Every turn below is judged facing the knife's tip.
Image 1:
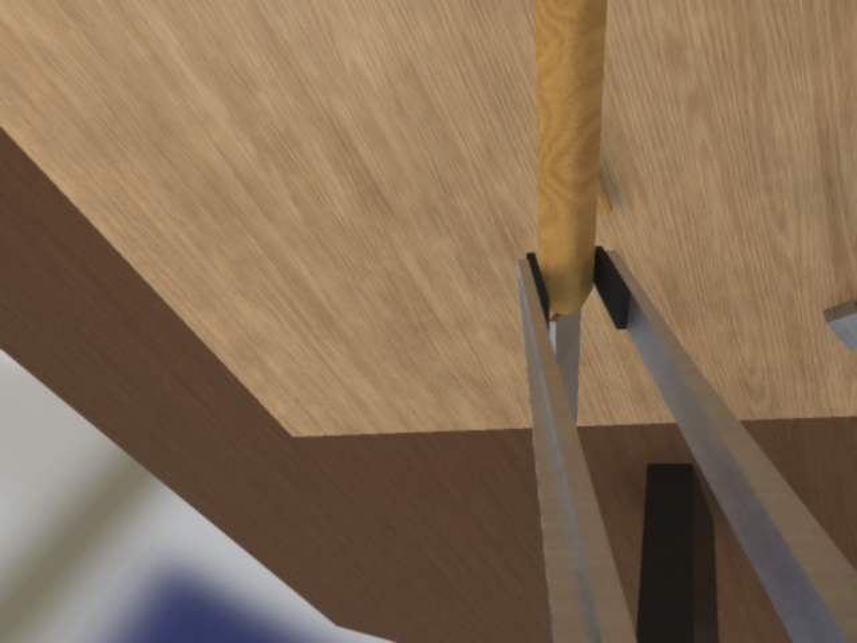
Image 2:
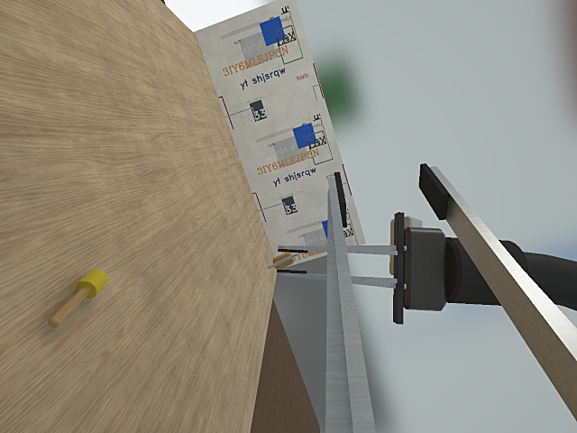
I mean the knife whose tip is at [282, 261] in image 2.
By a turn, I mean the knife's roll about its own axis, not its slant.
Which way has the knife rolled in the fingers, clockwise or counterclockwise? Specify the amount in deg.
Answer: 28° counterclockwise
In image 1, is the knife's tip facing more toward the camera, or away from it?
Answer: Away
